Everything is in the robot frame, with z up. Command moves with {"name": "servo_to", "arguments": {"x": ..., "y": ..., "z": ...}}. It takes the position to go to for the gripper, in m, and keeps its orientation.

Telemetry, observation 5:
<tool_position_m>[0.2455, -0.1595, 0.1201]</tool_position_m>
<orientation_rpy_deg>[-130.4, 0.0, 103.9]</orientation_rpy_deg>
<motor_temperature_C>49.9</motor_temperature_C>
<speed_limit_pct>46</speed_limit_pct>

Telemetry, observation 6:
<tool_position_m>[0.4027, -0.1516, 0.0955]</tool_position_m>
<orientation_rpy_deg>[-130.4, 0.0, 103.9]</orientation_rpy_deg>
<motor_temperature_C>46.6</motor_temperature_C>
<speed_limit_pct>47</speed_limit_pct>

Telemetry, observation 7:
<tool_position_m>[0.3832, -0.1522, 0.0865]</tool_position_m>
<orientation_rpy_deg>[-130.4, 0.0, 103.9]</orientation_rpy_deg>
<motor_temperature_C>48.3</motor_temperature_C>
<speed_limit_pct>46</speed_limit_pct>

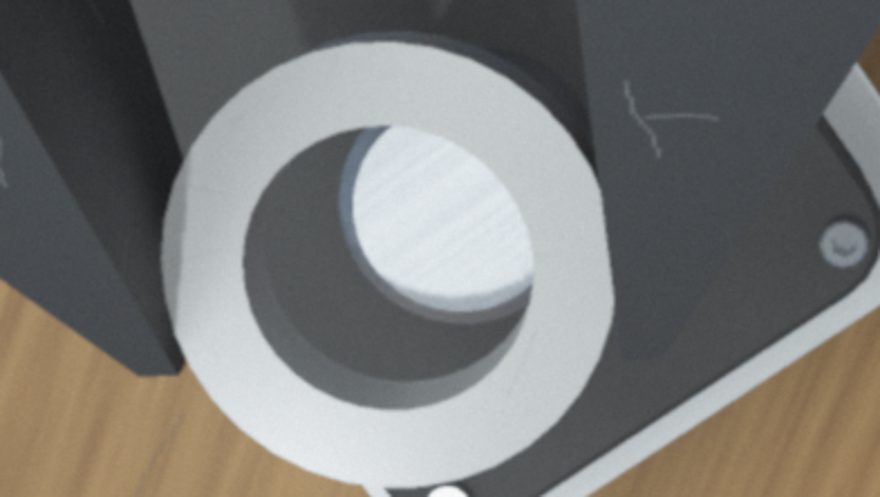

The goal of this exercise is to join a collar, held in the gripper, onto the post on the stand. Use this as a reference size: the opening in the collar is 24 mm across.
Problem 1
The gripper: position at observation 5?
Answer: [0.2455, -0.1595, 0.1201]
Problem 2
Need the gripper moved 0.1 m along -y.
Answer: {"name": "servo_to", "arguments": {"x": 0.3832, "y": -0.2522, "z": 0.0865}}
